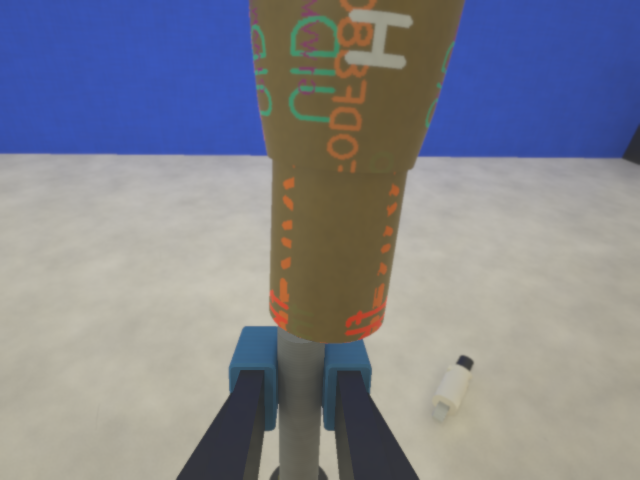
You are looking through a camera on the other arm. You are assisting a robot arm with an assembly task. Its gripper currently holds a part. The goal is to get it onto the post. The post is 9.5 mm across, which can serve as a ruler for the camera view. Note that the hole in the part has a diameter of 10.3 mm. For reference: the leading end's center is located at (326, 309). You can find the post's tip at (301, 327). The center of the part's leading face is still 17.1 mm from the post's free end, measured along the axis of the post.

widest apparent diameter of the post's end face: 48 px
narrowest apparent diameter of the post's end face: 29 px
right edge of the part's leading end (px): (382, 312)
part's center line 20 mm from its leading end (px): (341, 149)
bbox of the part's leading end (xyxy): [268, 282, 383, 345]
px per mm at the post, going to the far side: 3.1
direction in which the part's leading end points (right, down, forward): [-0.07, 0.93, 0.37]
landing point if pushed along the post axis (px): (321, 407)
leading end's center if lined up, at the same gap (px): (303, 248)

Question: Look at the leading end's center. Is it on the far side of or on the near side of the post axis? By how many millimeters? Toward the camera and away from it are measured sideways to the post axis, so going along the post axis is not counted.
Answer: 19.2 mm to the near side

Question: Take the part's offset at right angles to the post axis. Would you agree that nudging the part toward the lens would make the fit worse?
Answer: Yes

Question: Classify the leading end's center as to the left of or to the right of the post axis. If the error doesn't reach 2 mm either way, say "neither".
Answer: right

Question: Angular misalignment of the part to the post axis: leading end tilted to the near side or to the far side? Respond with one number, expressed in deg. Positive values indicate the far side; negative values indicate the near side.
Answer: -2

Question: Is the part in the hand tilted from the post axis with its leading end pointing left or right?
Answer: left

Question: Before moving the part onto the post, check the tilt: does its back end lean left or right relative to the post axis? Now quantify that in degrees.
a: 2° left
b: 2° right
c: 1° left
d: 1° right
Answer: b
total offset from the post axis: 19.6 mm
